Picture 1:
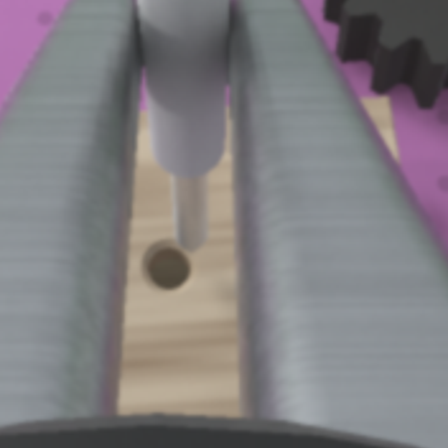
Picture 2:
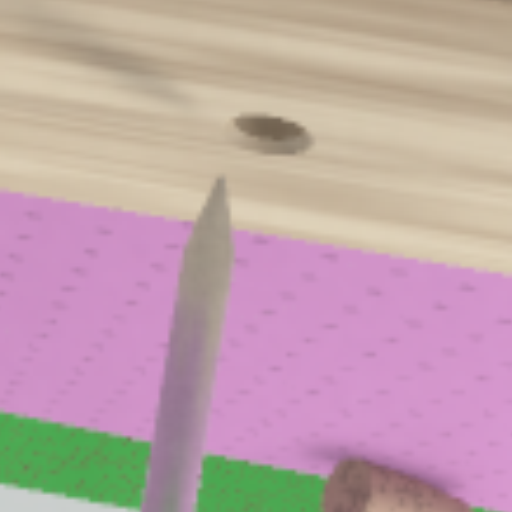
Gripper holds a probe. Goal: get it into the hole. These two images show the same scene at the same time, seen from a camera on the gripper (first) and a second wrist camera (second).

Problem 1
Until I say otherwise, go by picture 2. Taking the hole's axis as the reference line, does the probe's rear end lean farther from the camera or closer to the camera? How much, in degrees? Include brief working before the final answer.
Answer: Leading end at (221, 176)
20 mm back along its center line: (185, 402)
If it were straight, that would be at (185, 402)
The difference has a component of 0.0 px farther from the camera
At about 2.78 px/mm, that's 0.0 / 2.78 = 0.0 mm
Its rear end leans asin(0.0 / 20) = 0° that way
Final answer: 0 deg
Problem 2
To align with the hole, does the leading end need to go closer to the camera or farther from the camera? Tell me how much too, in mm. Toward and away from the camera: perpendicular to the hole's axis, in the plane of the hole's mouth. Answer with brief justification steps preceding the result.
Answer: Picture 2: leading end at (221, 176), hole at (266, 135)
Picture 1: leading end at (191, 250), hole at (169, 266)
Let g be the gap along the axis, d the offset away from picture 2's camera, and s the offset to the right in picture 2
s ≈ -3.3 mm
In picture 2 it looks 3.8 mm out along the axis: 0.92 g + 0.39 d = 3.8
In picture 1 it looks 1.8 mm out along the axis: 0.32 g + 0.95 d - 0.02 s = 1.8
Solving: g = 3.9 mm, d = 0.5 mm
Final answer: 0.5 mm closer
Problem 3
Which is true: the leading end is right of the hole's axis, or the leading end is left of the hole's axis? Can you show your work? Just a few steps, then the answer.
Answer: Leading end at (221, 176), hole at (266, 135)
Gap along the axis ≈ 4.0 mm
Pushed straight in, it lands at (228, 132)
Its miss has a component of 38.0 px left
Scale that way ≈ 11.59 px/mm
Offset = 38.0 / 11.59 = 3.3 mm
Final answer: left
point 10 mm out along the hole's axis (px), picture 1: (167, 241)
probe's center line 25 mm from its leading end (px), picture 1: (189, 182)
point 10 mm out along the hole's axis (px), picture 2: (248, 248)
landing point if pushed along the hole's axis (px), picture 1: (191, 260)
